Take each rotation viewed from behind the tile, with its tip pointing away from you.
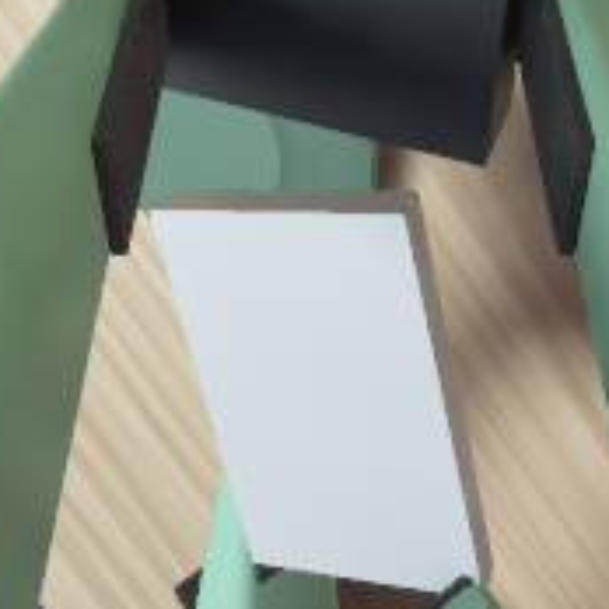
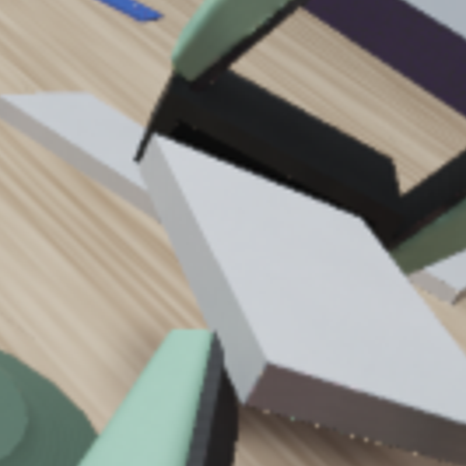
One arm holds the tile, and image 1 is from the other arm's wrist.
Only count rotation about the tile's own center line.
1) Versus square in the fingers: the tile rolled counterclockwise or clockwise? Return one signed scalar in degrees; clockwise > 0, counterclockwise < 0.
31
